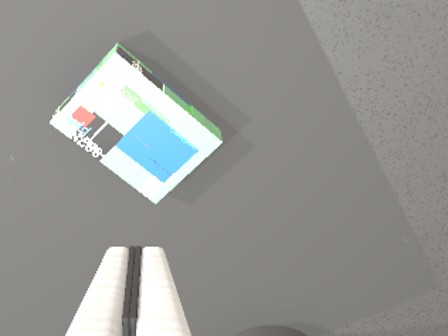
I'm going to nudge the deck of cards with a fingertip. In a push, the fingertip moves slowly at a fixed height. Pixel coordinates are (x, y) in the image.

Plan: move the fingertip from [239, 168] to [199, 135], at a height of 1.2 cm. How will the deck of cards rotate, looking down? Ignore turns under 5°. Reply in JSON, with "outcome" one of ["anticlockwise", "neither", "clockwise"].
{"outcome": "anticlockwise"}
